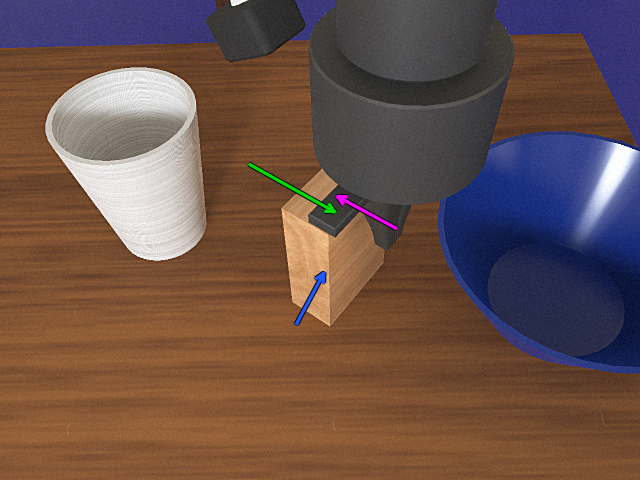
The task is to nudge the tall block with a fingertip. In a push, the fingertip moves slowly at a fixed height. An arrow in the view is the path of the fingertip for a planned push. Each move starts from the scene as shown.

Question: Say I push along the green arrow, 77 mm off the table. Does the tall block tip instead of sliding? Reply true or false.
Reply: true

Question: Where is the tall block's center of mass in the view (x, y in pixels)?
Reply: [339, 239]

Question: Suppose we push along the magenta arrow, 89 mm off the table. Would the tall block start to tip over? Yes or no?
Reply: Yes
